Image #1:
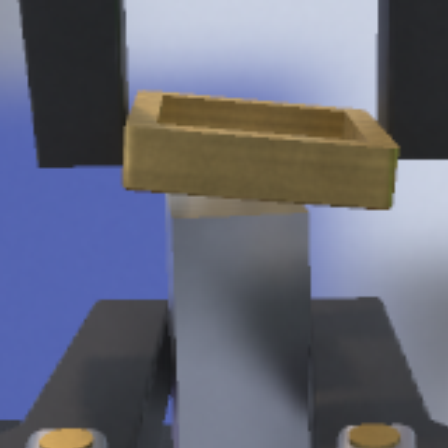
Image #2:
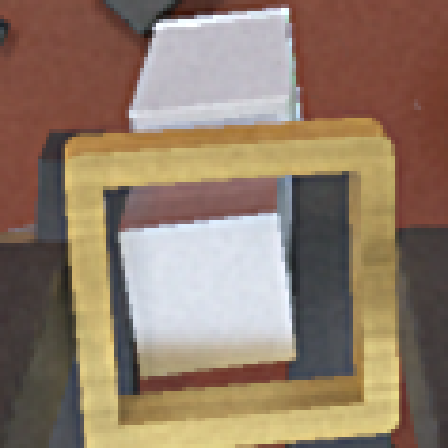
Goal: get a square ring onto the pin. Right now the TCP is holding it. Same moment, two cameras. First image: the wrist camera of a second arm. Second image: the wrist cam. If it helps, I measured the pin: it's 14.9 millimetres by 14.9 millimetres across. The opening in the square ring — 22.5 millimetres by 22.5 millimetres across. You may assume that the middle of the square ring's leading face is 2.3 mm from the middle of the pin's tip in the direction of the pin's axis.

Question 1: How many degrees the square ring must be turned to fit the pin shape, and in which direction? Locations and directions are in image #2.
5° counterclockwise
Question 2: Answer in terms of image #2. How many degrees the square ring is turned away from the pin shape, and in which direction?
5° clockwise
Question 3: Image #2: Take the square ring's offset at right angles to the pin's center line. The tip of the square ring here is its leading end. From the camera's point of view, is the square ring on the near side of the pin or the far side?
The near side.
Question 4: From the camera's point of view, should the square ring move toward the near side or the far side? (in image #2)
Toward the far side.
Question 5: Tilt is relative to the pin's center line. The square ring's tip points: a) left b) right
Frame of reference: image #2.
a
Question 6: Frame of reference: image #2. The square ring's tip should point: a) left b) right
b
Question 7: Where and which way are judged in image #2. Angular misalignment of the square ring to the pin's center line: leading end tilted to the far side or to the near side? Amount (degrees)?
1° to the far side
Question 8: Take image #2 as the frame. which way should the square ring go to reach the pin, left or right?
left
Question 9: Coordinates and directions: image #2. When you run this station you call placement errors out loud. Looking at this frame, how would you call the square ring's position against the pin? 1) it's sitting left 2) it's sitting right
2
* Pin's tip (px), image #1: (234, 200)
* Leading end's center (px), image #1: (253, 174)
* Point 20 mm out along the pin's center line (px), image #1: (230, 23)
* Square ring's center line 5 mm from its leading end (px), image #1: (257, 132)
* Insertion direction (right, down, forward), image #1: [0.00, 0.97, 0.23]
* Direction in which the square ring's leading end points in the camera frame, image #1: [-0.10, 0.97, 0.21]
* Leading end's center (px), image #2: (231, 274)
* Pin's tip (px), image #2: (208, 296)
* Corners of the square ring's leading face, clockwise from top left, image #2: (63, 135), (380, 115), (386, 401), (86, 429)
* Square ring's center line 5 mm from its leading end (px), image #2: (236, 292)
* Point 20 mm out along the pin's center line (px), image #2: (200, 383)
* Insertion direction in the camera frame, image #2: [-0.07, -0.29, 0.95]
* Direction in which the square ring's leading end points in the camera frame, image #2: [-0.18, -0.28, 0.94]
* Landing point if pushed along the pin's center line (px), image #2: (232, 265)
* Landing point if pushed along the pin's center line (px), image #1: (253, 194)
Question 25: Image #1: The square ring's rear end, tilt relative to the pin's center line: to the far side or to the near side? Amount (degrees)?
0°
